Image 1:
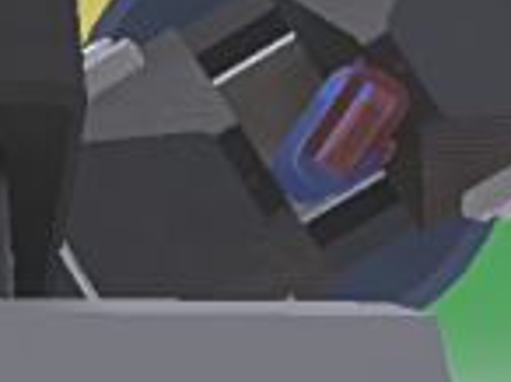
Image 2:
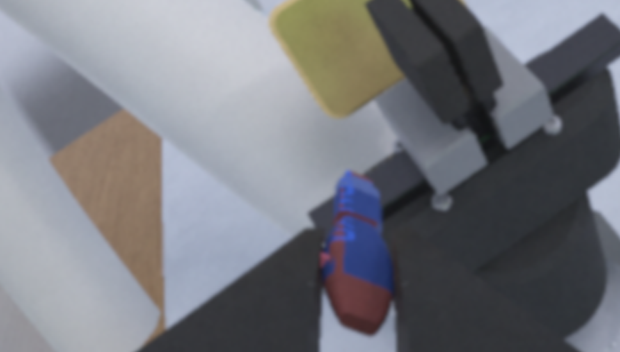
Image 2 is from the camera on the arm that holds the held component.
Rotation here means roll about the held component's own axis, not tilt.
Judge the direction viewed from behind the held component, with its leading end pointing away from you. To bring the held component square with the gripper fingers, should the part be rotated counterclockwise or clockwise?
Counterclockwise
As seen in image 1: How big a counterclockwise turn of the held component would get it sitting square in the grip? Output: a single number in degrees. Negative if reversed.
-24
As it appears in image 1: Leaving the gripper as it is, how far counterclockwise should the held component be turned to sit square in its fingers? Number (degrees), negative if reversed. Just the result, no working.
-24
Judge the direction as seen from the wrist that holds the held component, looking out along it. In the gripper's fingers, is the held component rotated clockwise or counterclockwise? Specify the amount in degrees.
Clockwise, 24°
